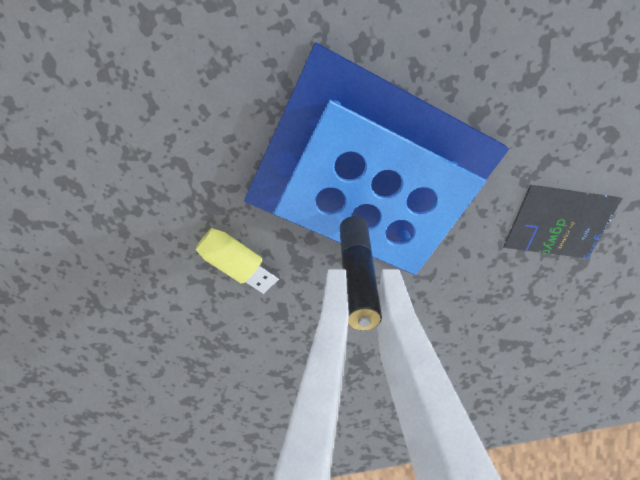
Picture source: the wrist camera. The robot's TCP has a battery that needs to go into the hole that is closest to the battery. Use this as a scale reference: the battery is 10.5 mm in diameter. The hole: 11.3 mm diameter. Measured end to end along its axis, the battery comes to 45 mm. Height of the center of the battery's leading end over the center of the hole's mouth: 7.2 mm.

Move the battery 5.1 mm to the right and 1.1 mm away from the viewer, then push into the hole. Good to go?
Not yet. Tilt the battery's tail end 8 deg toward the viewer, pivoting on its leading end. Then make that move, and slide it straight in.

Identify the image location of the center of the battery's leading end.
(353, 226)

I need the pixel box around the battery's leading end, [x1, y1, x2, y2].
[340, 215, 367, 237]

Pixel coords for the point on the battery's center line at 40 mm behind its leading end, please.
(362, 309)

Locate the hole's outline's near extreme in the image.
(364, 204)

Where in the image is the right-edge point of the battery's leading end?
(367, 224)

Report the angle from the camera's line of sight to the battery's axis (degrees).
38 deg

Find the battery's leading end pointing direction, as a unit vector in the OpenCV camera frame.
[-0.01, -0.64, 0.77]

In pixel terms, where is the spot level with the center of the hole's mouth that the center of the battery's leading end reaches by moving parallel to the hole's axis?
(352, 217)
